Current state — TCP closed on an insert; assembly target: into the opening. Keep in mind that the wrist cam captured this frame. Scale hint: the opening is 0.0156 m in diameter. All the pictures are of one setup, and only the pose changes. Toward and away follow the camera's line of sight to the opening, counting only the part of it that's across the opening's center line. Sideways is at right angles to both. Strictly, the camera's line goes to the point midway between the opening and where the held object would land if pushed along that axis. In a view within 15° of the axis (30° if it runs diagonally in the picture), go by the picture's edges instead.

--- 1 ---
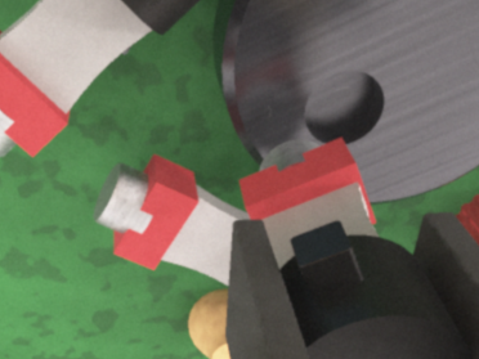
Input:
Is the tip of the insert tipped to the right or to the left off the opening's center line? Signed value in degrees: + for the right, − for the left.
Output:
+1.9
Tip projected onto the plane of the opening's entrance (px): x=282, y=146

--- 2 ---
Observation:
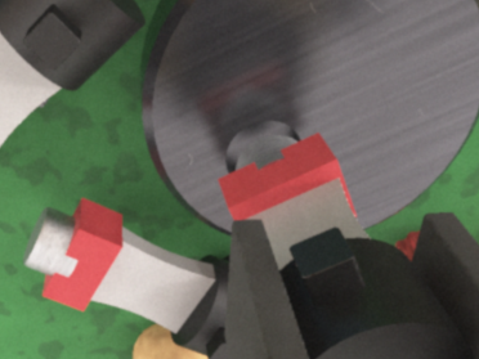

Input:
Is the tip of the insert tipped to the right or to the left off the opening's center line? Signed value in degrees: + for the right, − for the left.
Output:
-2.2

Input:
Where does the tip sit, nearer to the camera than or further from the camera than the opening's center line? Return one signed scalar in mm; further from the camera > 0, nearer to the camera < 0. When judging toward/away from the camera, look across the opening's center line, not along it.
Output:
-2
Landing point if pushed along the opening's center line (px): x=263, y=148

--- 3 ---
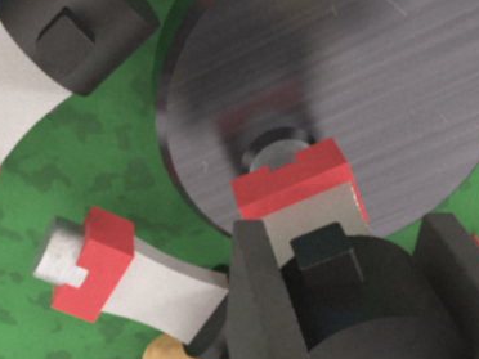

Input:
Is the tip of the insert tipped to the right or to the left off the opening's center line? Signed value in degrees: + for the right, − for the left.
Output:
0.0

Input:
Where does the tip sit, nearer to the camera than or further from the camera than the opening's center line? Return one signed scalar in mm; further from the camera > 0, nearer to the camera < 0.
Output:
0
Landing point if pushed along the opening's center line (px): x=281, y=164

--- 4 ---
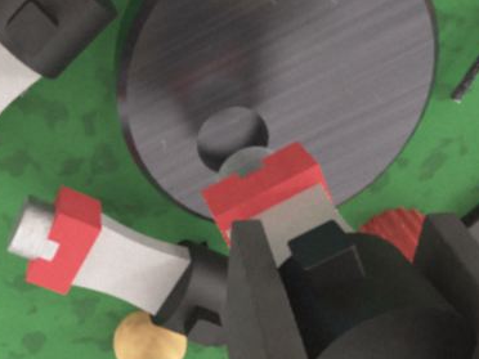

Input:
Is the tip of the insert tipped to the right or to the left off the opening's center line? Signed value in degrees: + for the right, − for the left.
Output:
-5.0

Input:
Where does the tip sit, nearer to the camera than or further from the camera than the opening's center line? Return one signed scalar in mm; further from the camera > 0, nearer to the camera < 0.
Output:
0
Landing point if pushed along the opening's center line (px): x=232, y=141

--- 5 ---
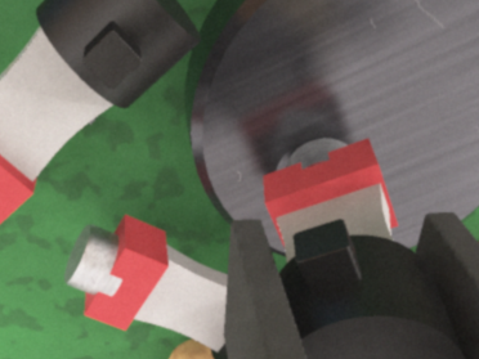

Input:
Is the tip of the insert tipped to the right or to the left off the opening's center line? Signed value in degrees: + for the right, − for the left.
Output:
+7.4

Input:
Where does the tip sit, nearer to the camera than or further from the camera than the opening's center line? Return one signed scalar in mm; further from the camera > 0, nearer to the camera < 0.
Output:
-2
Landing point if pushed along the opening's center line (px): x=317, y=163

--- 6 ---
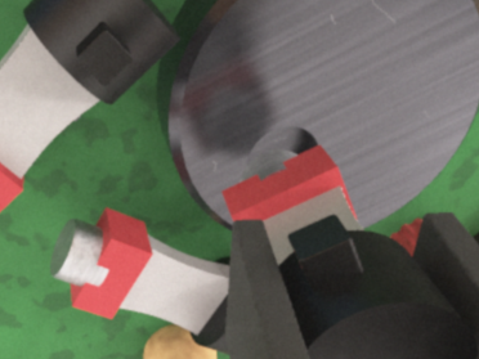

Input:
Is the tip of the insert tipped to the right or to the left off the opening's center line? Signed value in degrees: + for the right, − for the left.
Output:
+1.5

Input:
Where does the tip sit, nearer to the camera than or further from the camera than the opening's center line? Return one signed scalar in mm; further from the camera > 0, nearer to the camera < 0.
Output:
-5
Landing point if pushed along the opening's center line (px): x=256, y=154
